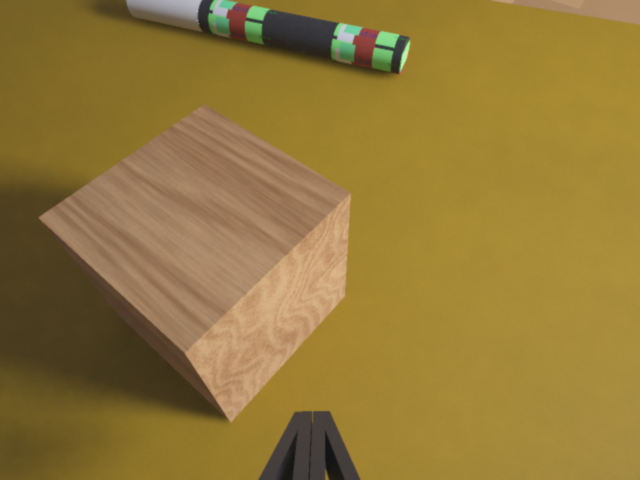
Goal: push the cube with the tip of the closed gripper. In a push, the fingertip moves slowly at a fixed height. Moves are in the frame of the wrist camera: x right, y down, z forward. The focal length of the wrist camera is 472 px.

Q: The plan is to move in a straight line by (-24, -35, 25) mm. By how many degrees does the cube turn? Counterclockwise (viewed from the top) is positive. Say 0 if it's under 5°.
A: 0

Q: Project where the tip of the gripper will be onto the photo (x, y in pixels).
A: (217, 247)

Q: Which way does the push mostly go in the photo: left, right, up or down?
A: up

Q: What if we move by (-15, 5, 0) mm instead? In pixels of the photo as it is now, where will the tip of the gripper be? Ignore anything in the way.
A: (237, 450)

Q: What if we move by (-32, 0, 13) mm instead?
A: (174, 404)

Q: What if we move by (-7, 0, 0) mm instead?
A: (278, 426)

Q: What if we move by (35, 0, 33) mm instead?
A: (445, 378)

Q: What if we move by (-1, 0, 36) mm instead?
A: (311, 374)

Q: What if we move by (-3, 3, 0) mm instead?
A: (295, 440)
